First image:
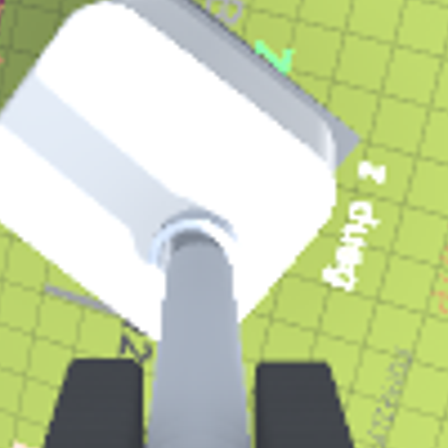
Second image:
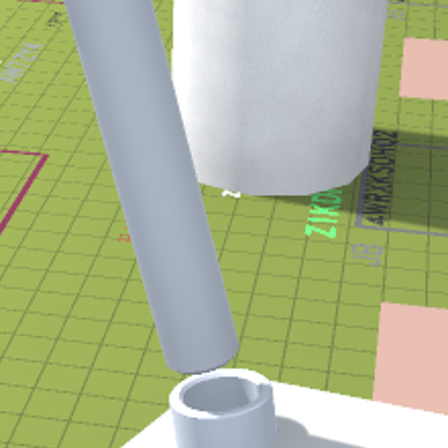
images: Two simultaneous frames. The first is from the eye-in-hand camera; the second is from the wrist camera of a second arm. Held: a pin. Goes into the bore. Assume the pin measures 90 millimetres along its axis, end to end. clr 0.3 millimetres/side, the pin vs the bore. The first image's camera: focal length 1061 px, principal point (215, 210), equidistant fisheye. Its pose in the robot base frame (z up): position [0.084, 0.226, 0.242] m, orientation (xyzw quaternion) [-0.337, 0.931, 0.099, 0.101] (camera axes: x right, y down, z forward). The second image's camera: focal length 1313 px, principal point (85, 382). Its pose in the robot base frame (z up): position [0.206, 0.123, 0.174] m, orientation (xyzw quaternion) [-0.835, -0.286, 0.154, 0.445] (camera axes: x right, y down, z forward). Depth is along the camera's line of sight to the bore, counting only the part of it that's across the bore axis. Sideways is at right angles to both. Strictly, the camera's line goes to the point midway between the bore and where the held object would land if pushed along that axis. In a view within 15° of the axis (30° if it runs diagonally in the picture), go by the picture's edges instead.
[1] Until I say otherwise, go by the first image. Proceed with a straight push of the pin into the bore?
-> Not yet. Tilt the pin's rear end 6° left and 3° away from the camera, pivoting on its tip. Move the pin 2 mm left and 1 mm away from the camera. Then guide it straight in.
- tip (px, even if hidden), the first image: (199, 274)
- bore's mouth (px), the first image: (192, 264)
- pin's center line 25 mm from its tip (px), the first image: (199, 318)
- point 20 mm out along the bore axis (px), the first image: (179, 296)
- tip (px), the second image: (204, 359)
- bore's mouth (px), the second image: (220, 391)
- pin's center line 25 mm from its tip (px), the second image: (169, 230)
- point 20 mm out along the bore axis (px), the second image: (207, 288)
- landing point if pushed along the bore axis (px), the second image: (208, 393)
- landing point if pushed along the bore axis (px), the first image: (203, 264)

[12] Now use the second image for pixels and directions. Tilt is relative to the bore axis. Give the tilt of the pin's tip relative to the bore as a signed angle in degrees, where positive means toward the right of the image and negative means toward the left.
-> +7°

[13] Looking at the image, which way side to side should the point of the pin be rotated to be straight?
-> Left
